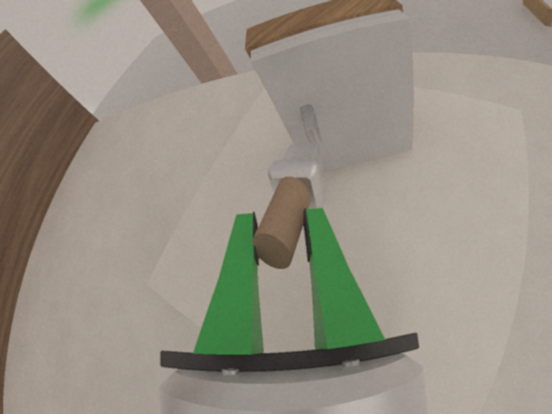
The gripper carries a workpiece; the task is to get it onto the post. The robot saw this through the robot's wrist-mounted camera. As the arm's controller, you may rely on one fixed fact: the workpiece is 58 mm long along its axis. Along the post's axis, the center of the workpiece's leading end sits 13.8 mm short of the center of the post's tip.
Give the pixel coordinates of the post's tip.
[313, 137]
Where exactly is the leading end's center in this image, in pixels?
[307, 160]
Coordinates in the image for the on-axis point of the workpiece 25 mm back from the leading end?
[295, 192]
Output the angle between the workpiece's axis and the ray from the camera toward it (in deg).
36
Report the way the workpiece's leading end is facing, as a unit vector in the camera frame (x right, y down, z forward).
[0.30, -0.68, 0.67]
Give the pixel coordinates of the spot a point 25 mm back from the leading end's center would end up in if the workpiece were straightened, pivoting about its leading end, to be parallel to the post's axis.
[314, 203]
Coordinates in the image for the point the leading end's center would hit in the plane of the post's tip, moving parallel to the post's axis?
[304, 140]
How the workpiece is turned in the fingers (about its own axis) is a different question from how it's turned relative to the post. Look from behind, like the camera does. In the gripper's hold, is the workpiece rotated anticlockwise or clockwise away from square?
It's rotated anticlockwise by 12 degrees.
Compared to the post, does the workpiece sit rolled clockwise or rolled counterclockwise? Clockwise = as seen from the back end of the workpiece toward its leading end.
clockwise
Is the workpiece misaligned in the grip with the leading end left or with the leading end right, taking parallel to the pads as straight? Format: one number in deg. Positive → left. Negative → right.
-20
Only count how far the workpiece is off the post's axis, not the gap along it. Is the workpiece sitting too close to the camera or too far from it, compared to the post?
Too far
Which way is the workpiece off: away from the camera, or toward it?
away
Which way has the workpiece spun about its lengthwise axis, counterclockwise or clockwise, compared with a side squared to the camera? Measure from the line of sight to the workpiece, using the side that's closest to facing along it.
counterclockwise
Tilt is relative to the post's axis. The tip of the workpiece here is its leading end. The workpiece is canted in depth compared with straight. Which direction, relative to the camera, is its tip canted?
Away from the camera
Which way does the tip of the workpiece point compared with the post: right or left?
Right
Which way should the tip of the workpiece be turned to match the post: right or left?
Left
